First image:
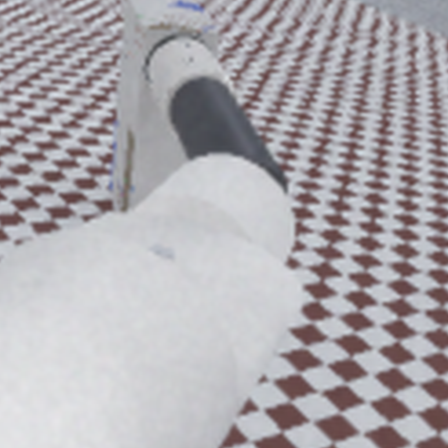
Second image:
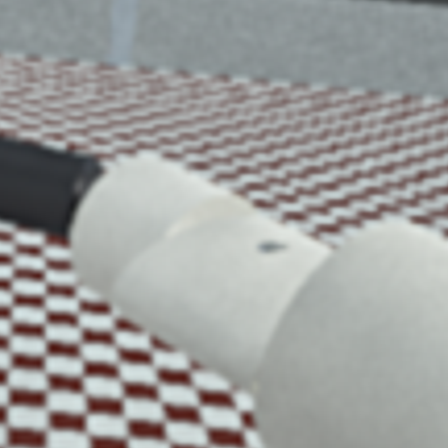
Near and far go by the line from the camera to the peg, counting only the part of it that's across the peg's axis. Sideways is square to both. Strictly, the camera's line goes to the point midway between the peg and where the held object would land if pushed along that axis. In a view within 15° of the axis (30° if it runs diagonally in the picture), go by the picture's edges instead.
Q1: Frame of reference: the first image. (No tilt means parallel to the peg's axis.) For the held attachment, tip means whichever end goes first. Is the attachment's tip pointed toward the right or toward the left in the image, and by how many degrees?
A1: Toward the right, 27°
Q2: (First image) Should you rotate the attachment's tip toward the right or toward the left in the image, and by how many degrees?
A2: Toward the left, 27°
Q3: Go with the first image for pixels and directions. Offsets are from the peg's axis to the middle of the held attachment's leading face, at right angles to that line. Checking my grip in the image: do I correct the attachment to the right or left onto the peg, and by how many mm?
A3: Right, 6 mm
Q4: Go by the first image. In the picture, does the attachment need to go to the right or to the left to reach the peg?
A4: It needs to go to the right.
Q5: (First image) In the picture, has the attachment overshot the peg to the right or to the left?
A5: It has overshot to the left.
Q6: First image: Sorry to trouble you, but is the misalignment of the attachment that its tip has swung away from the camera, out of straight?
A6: Yes
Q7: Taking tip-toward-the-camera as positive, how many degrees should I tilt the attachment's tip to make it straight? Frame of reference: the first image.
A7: 18 degrees
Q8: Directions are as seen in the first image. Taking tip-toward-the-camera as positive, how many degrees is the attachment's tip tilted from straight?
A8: -18 degrees
